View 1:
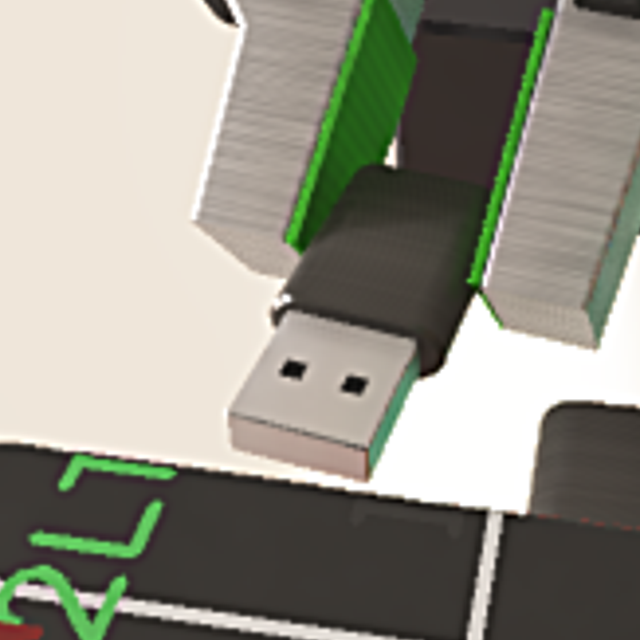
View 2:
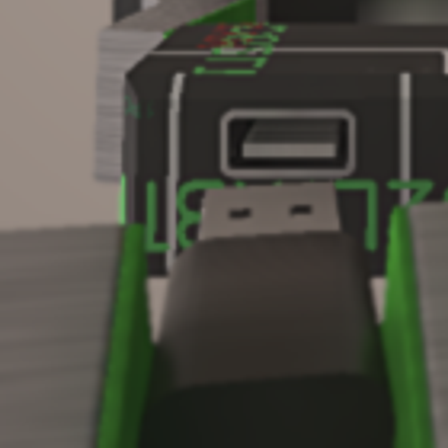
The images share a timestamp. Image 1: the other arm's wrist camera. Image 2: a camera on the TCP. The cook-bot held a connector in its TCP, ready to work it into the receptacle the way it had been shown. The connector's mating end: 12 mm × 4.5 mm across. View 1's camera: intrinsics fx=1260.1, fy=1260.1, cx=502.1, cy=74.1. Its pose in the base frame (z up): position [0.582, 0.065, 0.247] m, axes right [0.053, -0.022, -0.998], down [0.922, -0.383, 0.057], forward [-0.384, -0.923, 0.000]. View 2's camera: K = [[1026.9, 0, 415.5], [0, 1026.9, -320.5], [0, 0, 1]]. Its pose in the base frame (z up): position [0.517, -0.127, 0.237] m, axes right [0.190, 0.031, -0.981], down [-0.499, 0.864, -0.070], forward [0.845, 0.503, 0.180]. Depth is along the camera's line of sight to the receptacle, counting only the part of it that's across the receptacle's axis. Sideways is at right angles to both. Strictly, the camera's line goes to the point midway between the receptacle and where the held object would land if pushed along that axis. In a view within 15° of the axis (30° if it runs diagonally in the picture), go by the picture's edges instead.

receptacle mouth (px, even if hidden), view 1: (255, 592)
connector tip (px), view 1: (296, 450)
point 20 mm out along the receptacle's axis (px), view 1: (326, 392)
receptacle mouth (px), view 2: (287, 143)
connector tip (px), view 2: (270, 208)
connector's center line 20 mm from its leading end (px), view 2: (269, 332)
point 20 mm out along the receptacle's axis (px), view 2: (256, 219)
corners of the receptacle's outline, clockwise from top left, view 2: (227, 117), (349, 117), (348, 169), (226, 169)
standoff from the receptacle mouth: 11.3 mm
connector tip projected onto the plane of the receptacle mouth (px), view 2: (286, 166)
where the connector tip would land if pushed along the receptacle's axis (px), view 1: (253, 571)
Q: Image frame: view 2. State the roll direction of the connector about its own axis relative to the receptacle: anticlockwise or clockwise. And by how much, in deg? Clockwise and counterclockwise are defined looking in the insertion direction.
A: 0°
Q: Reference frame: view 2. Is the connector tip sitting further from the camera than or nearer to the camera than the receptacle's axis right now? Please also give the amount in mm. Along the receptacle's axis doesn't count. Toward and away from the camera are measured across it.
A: further, 2.2 mm
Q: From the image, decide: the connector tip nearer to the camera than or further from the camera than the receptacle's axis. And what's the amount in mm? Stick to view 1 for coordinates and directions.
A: nearer, 2.2 mm
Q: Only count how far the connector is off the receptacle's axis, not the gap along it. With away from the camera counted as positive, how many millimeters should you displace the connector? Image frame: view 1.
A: 2.2 mm
